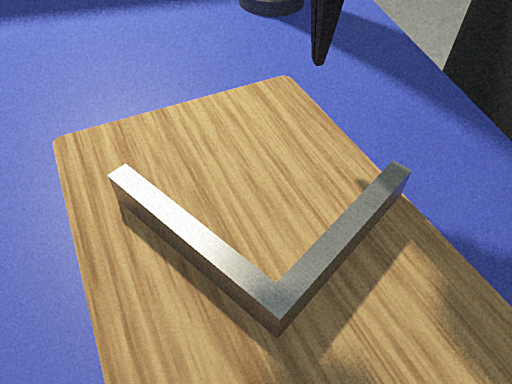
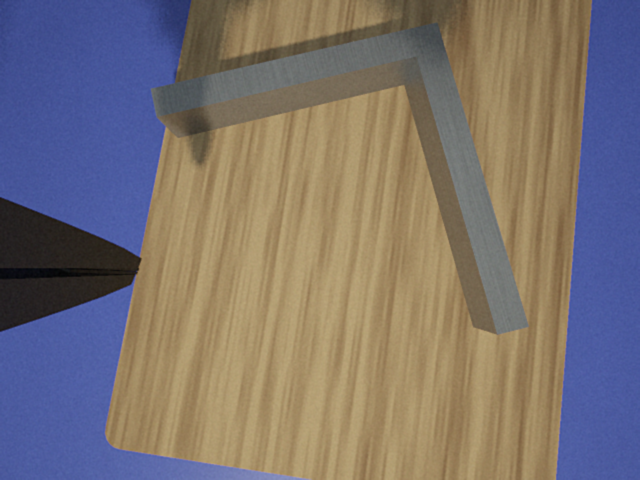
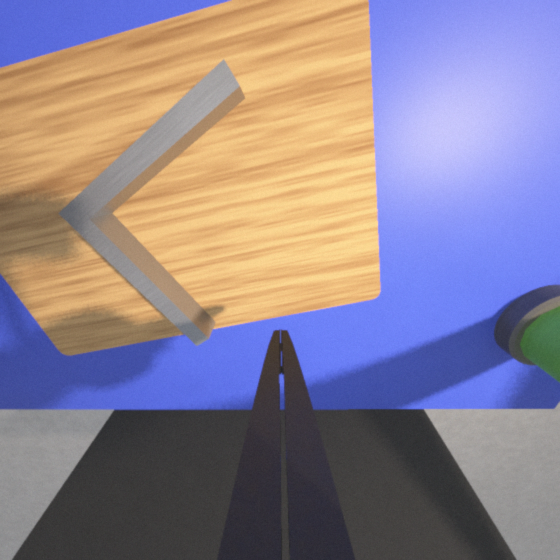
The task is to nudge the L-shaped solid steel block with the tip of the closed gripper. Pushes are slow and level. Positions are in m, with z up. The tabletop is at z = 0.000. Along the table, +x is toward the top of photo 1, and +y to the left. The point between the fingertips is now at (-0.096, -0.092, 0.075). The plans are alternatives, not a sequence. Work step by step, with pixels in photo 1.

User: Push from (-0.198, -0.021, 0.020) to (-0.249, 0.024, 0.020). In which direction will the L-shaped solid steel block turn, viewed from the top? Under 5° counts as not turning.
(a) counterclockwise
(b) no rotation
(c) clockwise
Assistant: Center of mass: (265, 237)
Path: (218, 215) to (138, 282)
Looking along the push, its line passes 0.033 m right of the center of mass.
Pushing on the right turns it counterclockwise.
Answer: a

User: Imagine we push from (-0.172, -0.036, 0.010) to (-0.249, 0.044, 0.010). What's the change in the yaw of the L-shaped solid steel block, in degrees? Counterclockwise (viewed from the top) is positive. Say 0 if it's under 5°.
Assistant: Center of mass: (265, 237)
Path: (242, 195) to (109, 289)
Looking along the push, its line passes 0.041 m right of the center of mass.
Pushing on the right turns it counterclockwise.
Answer: 24

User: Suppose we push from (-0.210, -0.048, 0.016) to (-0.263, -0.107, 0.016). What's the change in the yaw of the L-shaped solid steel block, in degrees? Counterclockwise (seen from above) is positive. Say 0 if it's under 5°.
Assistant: Center of mass: (265, 237)
Path: (258, 233) to (358, 307)
Looking along the push, its line passes 0.002 m right of the center of mass.
That leaves almost no lever to turn it.
Answer: 0

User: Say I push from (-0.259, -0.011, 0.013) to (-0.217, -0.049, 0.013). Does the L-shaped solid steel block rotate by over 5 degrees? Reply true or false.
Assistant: Center of mass: (265, 237)
Path: (197, 302) to (258, 244)
The line of the push goes through the center of mass.
That leaves almost no lever to turn it.
Answer: false
